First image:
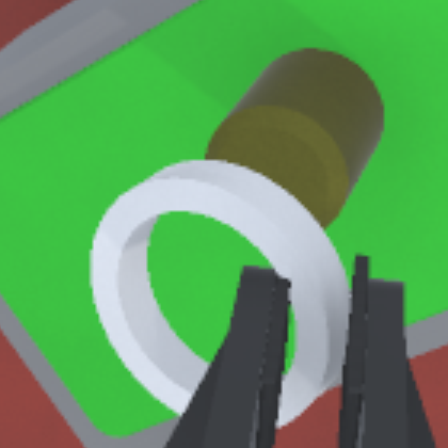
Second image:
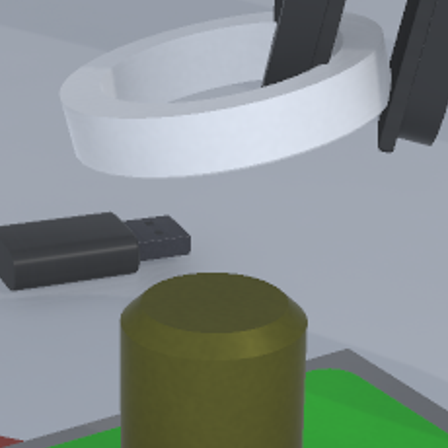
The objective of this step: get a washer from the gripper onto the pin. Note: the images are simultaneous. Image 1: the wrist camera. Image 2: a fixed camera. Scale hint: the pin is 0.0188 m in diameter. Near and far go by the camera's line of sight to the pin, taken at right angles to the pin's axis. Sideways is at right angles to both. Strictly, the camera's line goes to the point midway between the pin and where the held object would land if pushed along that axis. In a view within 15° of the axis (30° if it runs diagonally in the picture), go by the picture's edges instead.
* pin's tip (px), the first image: (270, 181)
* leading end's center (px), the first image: (231, 287)
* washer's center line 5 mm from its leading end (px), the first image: (208, 305)
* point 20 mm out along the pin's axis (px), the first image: (219, 256)
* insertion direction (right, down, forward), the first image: [0.35, -0.45, 0.82]
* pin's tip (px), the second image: (215, 301)
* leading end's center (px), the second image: (236, 118)
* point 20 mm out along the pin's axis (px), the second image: (218, 118)
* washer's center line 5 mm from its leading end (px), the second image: (225, 69)
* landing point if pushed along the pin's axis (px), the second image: (232, 314)
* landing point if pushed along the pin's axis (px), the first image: (284, 205)
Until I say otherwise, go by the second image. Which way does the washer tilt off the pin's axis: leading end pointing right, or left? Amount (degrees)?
13 degrees right
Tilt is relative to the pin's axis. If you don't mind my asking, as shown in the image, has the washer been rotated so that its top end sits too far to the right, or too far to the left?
Its top end sits 13° too far to the left.
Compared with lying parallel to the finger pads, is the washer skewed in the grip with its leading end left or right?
right
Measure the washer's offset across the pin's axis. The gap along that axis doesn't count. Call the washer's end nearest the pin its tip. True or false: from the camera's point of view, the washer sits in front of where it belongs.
True
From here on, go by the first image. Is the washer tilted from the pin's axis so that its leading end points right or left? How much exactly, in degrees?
13 degrees right
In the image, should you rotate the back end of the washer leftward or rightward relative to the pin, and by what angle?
Rightward, 13°
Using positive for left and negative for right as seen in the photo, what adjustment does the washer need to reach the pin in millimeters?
+3.0 mm
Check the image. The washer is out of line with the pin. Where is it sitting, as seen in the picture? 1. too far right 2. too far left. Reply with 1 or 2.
1
